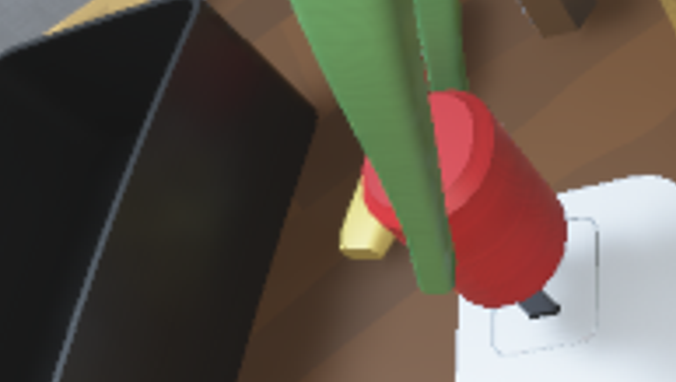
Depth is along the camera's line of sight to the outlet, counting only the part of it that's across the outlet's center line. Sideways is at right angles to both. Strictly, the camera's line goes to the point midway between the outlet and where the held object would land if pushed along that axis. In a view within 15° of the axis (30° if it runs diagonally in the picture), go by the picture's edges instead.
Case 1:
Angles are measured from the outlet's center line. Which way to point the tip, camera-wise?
Toward the camera.
